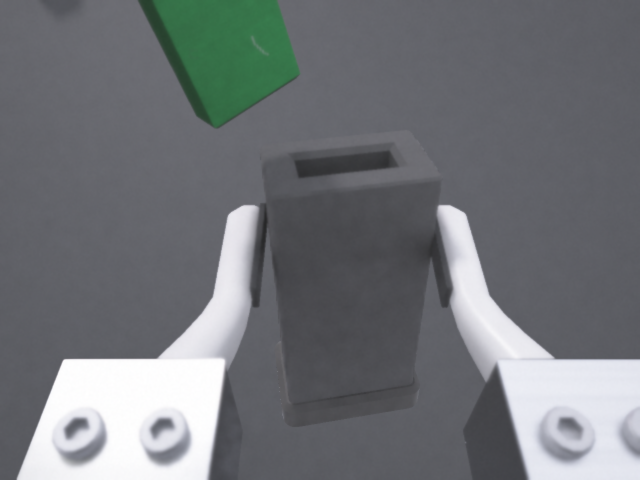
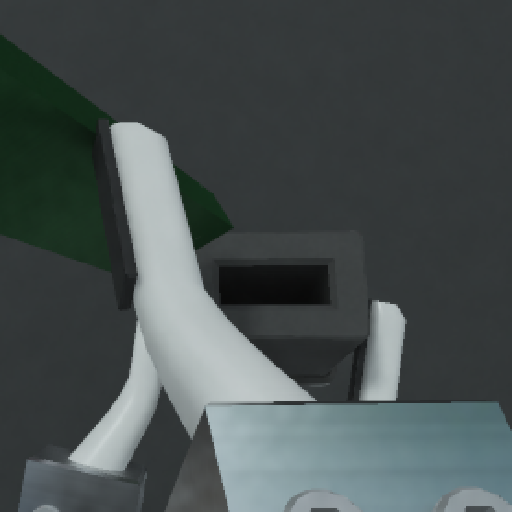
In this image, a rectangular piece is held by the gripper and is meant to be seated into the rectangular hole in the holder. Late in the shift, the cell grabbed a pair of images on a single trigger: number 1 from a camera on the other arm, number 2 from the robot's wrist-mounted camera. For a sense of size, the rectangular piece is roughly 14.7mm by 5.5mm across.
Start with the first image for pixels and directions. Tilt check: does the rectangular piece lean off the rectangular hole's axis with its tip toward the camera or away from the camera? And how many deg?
7° away

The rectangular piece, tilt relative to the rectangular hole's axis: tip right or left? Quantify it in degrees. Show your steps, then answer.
Tip at [250, 98]
10 mm back along its center line: [222, 29]
If it were straight, that would be at [241, 23]
The difference has a component of 19.1 px left
At about 7.9 px/mm, that's 19.1 / 7.9 = 2.4 mm
Its rear end leans asin(2.4 / 10) = 14° that way, so its tip points right
Final answer: 14° right

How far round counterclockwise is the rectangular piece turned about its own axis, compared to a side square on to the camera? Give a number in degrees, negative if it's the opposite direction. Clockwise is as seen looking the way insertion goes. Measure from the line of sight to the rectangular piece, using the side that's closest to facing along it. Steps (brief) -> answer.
Across its tip, its midline runs from [210, 123] to [287, 75]
Square to the camera, that would run from [205, 116] to [294, 80]
So it's rolled about 22° counterclockwise
Final answer: 22

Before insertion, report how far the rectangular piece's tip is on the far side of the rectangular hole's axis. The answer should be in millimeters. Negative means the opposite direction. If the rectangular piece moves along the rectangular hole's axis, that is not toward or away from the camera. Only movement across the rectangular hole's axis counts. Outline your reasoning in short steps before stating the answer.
Tip at [250, 98], rectangular hole at [346, 159]
Gap along the axis ≈ 8.7 mm
Pushed straight in, it lands at [256, 153]
Its miss has a component of 10.3 px away from the camera
Scale that way ≈ 3.29 px/mm
Offset = 10.3 / 3.29 = 3.1 mm
Final answer: 3.1

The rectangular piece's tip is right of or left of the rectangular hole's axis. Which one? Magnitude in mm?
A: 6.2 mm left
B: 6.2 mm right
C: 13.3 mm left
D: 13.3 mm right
C

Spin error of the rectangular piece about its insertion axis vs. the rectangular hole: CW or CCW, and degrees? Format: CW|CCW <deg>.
CCW 28

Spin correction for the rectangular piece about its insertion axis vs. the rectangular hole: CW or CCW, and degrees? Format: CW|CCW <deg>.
CW 28

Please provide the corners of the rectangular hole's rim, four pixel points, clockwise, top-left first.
[293, 155], [390, 145], [401, 163], [298, 175]

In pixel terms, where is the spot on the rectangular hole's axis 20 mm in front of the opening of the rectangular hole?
[347, 15]

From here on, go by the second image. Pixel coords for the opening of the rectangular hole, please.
[273, 283]

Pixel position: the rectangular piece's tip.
[178, 239]

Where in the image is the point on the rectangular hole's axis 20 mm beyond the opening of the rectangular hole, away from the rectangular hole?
[285, 251]

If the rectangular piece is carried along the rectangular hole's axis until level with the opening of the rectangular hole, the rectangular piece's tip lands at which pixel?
[180, 253]

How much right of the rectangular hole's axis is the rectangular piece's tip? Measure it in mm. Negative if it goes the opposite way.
-12.6

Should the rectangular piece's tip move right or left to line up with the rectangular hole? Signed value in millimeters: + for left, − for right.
-12.6
